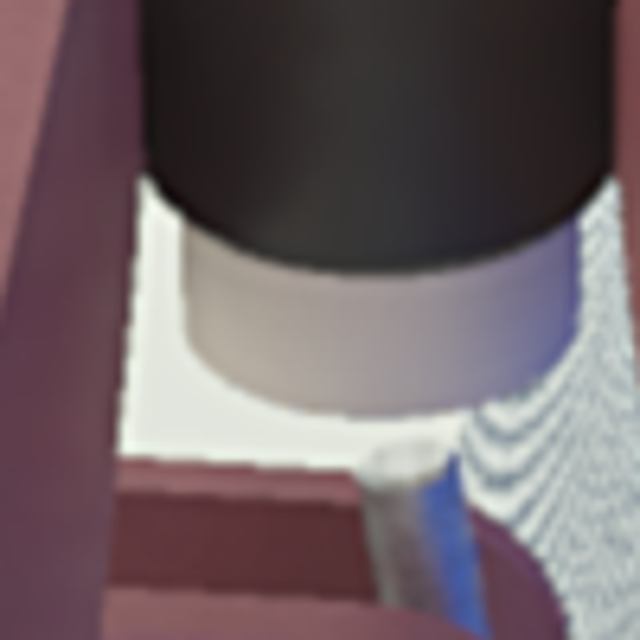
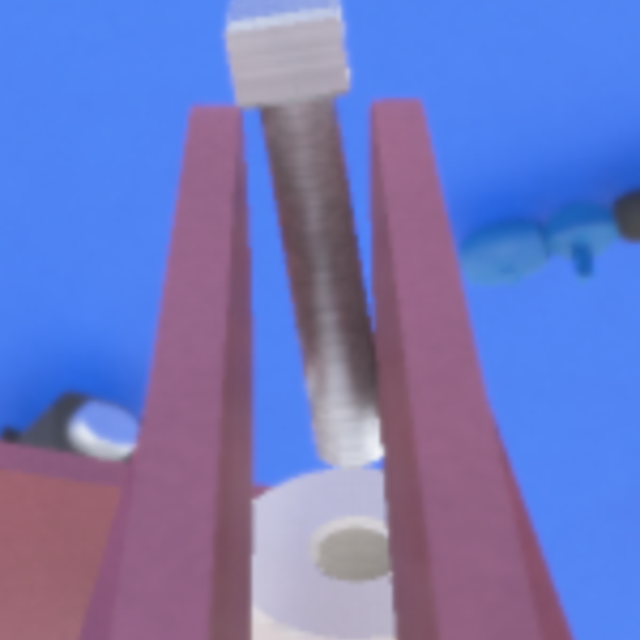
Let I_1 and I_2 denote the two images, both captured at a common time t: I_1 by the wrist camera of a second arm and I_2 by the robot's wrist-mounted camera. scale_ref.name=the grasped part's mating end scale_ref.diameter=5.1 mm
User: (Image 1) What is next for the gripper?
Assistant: Swing the grasped part's back end 9° to the left and 7° away from the viewer, pivoting on its tip. Move the grasped part 1.2 mm to the left. Then guide it straight in.
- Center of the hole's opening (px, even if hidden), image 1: (381, 321)
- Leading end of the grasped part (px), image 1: (406, 457)
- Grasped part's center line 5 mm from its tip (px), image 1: (423, 552)
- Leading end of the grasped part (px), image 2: (353, 452)
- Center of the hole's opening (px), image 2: (356, 548)
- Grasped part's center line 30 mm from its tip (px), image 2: (286, 37)
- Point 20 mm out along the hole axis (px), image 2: (351, 307)
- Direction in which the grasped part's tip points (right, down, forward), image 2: [0.16, 0.94, 0.30]
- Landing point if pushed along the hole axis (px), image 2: (355, 537)
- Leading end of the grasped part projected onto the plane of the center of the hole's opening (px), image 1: (405, 321)
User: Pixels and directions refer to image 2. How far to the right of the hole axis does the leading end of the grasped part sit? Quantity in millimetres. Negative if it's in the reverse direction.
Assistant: 0.0
